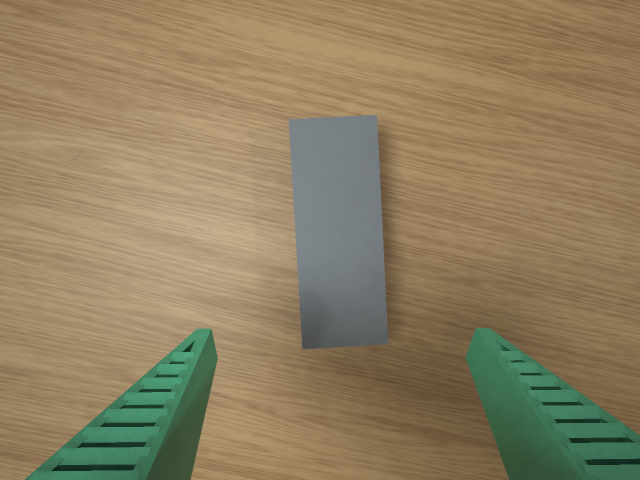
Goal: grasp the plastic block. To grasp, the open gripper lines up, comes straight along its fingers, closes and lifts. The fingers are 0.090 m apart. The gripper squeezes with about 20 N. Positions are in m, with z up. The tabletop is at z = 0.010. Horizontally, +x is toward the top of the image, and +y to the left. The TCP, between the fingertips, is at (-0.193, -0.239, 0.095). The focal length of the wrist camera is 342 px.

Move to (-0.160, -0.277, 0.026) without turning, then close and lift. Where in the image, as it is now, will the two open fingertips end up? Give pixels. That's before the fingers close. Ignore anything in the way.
(320, 240) and (482, 240)

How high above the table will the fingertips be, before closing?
0.016 m

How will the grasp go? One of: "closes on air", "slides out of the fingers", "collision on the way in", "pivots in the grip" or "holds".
collision on the way in

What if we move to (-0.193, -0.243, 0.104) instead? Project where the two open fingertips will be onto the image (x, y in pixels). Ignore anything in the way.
(218, 353) and (494, 352)

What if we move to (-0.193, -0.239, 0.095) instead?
(215, 343) and (469, 342)

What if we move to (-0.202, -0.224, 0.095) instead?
(170, 368) and (427, 367)

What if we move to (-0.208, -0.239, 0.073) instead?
(230, 361) and (445, 360)

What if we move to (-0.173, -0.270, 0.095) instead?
(301, 286) and (556, 286)

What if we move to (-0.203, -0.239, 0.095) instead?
(215, 371) and (469, 370)
